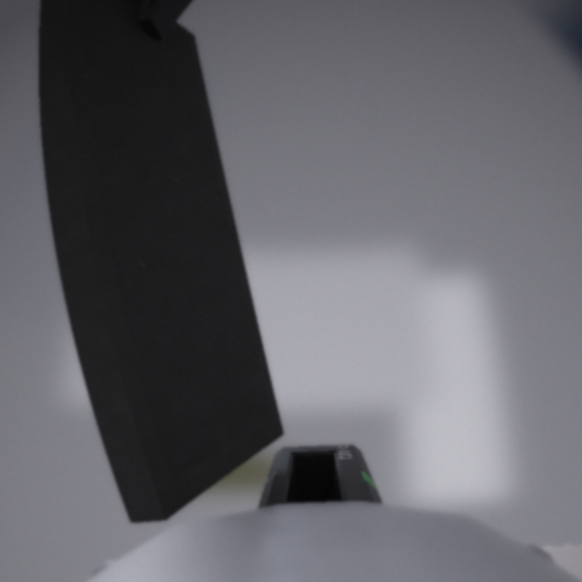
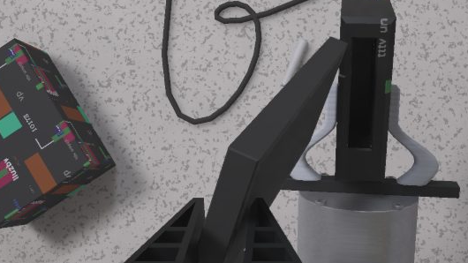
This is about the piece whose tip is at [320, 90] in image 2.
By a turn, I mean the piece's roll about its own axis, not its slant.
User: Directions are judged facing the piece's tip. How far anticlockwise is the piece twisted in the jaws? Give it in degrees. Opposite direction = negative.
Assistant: +18.6

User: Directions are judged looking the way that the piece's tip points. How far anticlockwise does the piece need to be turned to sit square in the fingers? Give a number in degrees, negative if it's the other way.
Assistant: +18.6
